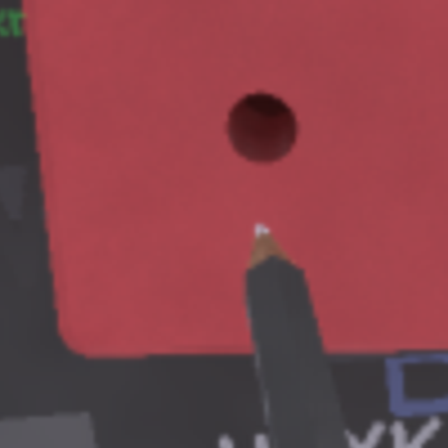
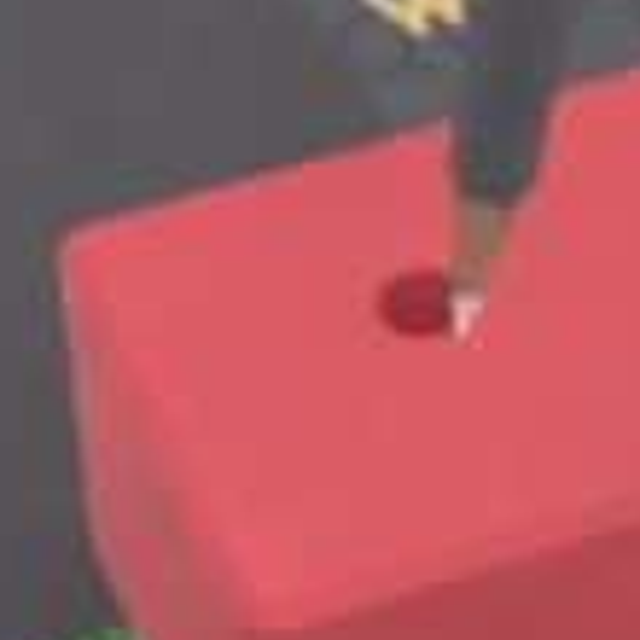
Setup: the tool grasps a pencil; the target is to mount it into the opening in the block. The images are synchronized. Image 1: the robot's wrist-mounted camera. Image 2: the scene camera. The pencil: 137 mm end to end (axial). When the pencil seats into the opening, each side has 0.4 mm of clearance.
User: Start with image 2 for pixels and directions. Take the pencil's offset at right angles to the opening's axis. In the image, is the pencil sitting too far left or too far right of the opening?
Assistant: Right

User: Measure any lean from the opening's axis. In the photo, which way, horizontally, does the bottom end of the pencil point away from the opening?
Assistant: Left

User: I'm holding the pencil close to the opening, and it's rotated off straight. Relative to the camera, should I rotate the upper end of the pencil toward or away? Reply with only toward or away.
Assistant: away

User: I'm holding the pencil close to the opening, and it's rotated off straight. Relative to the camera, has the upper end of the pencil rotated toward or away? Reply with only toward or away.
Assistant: toward

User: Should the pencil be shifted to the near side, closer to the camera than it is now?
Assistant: No

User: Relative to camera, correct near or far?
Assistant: Far
